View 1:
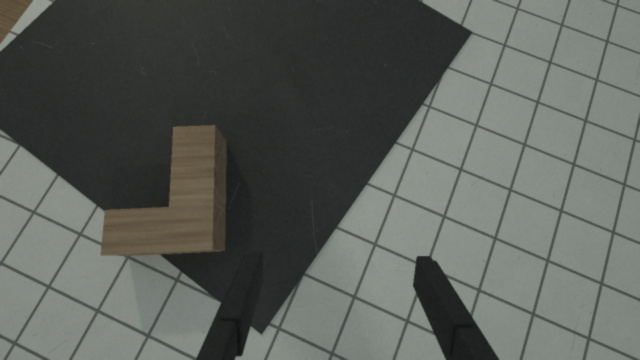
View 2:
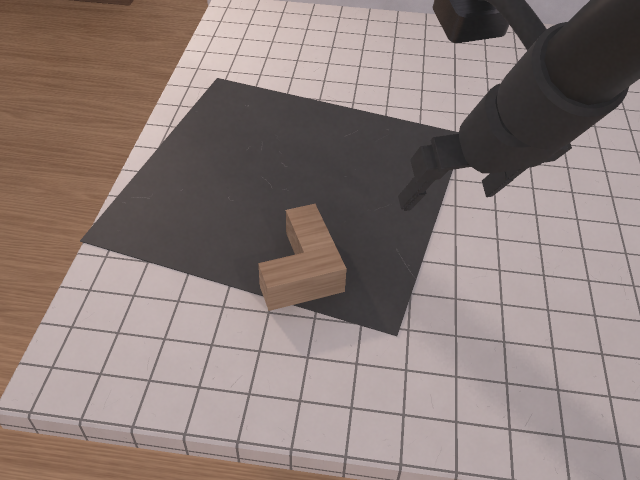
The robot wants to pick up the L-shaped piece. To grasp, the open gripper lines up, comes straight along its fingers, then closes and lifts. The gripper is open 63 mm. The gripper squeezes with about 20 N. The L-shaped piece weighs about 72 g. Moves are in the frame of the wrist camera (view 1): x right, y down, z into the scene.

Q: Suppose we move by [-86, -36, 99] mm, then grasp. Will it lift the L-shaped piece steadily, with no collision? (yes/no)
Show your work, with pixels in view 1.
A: Open fingertips: [165, 180] and [254, 182]
Their height above the table: 21 mm
Way in: clear.
The fingers overlap it by 16 mm from their tips.
Width at the pads: 29 mm
Once gripped, the pads press on it head-on.
Weight: about 72 g
Center of mass: [182, 203]
The pads can hold that.
Answer: yes

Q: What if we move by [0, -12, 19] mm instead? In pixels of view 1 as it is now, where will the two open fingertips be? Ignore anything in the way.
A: [269, 230] and [403, 234]

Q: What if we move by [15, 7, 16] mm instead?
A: [300, 273] and [435, 277]

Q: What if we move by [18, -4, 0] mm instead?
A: [307, 257] and [458, 262]

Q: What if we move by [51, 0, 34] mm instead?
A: [372, 249] and [494, 253]

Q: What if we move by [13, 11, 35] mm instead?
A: [299, 270] and [420, 273]

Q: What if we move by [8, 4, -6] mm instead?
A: [280, 280] and [437, 284]

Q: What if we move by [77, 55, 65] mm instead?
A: [407, 330] and [511, 333]
